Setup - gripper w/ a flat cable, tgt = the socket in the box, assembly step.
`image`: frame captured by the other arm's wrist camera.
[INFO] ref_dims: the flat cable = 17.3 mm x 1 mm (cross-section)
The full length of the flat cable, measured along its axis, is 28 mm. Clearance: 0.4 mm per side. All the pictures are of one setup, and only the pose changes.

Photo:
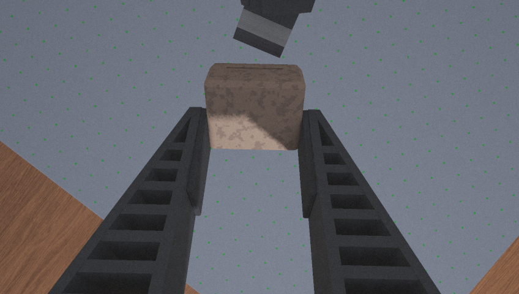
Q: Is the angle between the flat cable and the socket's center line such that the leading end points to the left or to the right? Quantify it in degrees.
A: Left, 21°

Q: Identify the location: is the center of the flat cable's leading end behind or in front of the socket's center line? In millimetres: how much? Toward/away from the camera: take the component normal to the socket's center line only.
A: Behind, 9.7 mm

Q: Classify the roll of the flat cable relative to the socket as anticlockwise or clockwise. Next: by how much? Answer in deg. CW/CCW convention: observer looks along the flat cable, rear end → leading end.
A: Clockwise, 2°

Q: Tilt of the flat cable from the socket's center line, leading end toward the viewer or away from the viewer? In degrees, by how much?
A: Toward, 3°

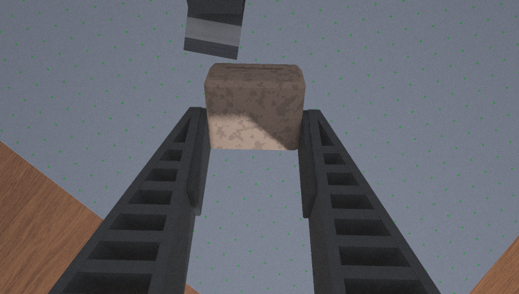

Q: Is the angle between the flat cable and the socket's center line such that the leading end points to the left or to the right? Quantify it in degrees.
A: Left, 10°

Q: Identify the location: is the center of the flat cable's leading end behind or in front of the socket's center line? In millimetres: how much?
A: Behind, 1.8 mm

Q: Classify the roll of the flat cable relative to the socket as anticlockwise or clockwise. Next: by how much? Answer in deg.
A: Clockwise, 9°

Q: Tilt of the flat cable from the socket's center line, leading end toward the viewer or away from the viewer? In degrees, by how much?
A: Toward, 18°

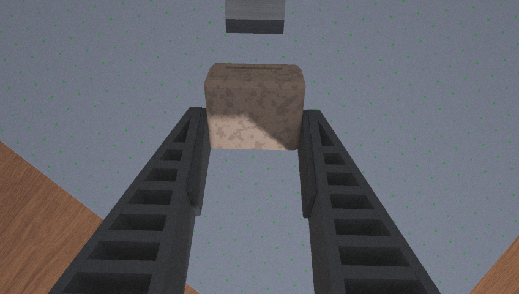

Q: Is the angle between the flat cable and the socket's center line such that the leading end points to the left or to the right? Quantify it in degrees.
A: 0°

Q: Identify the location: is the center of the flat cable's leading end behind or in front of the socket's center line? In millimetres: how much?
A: 0.0 mm

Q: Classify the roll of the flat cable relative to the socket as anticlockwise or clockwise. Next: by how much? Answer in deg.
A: 0°

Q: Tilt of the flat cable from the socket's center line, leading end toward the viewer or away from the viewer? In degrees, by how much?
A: 0°

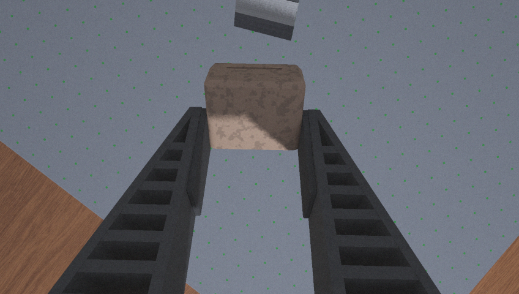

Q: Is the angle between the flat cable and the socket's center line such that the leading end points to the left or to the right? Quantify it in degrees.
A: Left, 7°

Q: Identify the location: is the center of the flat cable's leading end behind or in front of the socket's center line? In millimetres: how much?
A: In front, 4.9 mm

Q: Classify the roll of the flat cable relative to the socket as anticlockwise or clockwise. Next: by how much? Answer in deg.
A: Clockwise, 18°

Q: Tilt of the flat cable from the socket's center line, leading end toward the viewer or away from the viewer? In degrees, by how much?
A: Away, 4°

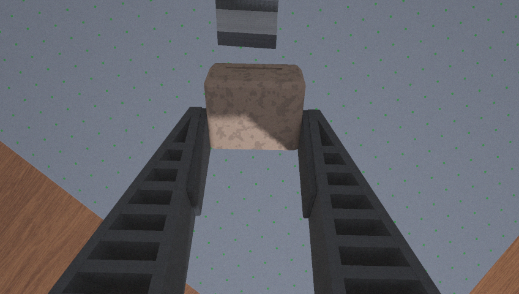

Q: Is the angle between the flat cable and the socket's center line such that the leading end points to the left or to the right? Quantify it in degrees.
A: 0°

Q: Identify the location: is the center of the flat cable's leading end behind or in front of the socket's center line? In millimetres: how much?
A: In front, 4.7 mm

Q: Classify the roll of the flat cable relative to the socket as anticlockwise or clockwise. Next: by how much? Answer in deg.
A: Clockwise, 8°

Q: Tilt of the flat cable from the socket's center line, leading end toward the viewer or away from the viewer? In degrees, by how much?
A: 0°

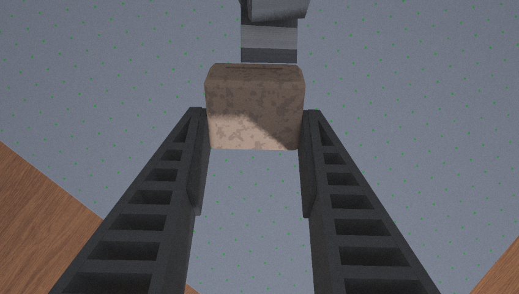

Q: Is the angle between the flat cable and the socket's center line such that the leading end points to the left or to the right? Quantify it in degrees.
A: Right, 1°

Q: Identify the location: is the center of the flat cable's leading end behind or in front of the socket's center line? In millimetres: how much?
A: In front, 7.8 mm

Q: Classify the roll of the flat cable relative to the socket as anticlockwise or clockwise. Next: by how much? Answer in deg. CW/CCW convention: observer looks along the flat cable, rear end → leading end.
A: Anticlockwise, 21°

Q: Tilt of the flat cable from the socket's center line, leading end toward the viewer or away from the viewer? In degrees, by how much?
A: Toward, 22°

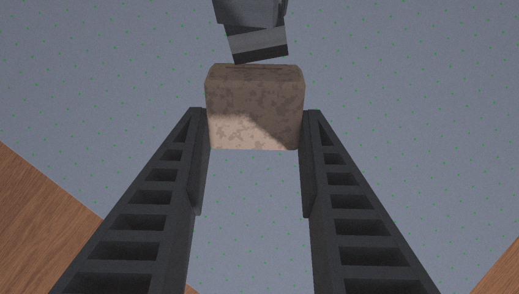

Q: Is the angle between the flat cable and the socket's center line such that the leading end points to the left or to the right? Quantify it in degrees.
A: Right, 12°

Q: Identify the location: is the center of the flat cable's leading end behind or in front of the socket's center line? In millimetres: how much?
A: In front, 0.1 mm

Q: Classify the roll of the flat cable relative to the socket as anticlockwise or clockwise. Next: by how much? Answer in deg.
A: Anticlockwise, 2°

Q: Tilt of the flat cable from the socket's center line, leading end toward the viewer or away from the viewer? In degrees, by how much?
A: Away, 14°

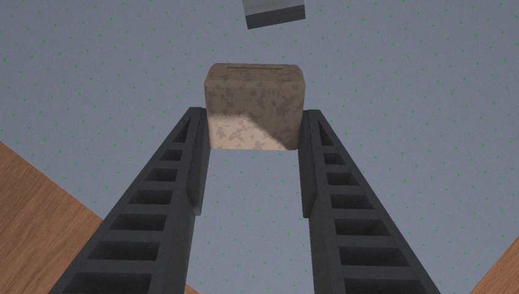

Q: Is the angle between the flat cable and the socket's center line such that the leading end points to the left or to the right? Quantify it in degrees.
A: Right, 11°

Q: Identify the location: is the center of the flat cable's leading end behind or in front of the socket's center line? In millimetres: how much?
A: 0.0 mm

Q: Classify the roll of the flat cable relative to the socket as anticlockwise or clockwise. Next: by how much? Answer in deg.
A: Anticlockwise, 1°

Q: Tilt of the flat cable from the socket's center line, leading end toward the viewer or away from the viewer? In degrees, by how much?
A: Away, 1°
